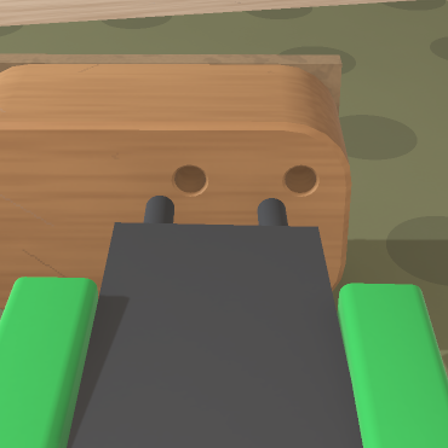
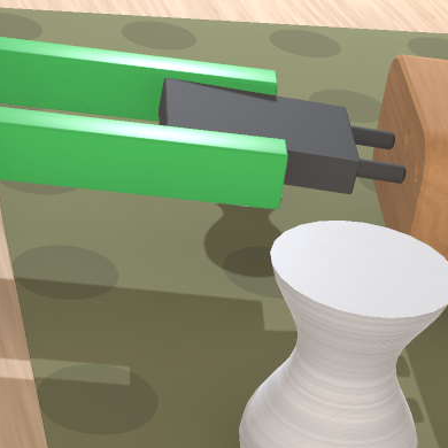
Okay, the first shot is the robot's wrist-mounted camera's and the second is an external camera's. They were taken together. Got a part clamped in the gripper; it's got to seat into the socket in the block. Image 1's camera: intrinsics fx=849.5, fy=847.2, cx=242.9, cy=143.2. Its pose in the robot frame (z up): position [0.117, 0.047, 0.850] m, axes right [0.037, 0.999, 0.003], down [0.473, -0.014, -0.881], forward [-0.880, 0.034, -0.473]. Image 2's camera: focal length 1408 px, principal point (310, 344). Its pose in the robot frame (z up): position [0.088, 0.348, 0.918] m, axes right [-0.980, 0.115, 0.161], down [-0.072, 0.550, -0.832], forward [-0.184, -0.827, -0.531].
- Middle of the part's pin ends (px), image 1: (216, 207)
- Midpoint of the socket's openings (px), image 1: (245, 180)
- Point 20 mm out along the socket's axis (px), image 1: (245, 258)
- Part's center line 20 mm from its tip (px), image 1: (216, 281)
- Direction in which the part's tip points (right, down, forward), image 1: [-0.03, -0.42, 0.91]
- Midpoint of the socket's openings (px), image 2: (412, 153)
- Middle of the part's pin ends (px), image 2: (398, 157)
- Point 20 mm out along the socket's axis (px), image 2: (328, 144)
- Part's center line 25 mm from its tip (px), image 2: (296, 141)
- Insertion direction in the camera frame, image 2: [0.98, 0.09, 0.16]
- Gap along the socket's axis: 0.2 cm
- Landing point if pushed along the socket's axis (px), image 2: (406, 158)
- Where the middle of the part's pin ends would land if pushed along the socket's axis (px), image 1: (216, 200)

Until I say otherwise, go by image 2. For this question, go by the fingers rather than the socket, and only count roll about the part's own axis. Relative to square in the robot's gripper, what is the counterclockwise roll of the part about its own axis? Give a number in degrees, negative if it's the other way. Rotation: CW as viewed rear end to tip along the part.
-1

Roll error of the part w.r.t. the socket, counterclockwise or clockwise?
Clockwise

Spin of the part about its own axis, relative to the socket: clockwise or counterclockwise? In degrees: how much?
2 degrees clockwise

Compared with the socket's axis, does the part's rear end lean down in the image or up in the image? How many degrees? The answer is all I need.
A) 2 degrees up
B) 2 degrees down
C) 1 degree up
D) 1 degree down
A

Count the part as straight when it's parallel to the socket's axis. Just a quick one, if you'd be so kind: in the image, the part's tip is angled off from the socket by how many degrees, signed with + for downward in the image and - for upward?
+2°

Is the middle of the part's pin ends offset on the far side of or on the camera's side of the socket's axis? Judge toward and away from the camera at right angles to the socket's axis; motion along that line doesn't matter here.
Far side

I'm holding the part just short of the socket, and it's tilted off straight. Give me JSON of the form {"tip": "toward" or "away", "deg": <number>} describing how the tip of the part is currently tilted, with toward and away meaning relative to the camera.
{"tip": "away", "deg": 3}
